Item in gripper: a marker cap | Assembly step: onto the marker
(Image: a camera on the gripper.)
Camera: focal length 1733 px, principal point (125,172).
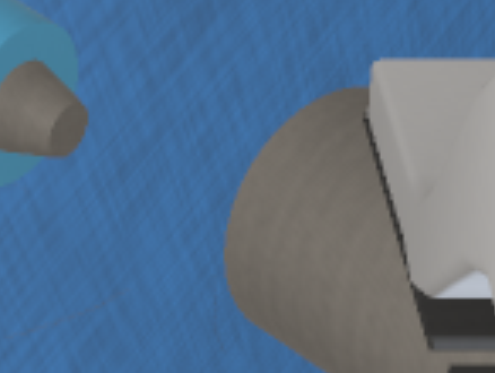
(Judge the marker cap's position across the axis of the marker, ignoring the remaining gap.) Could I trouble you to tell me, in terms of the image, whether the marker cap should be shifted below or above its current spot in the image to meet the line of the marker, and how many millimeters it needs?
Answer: Below, 3.1 mm

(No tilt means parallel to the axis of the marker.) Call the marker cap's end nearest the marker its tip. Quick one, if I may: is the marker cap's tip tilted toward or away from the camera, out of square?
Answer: Away

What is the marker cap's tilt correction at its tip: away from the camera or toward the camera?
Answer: The tip needs 17° toward the camera.

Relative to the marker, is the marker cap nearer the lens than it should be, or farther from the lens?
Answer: Farther

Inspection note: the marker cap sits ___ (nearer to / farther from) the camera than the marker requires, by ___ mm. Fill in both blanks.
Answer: Farther from, 3.6 mm

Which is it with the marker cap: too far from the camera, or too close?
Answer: Too far from the camera, 3.6 mm.
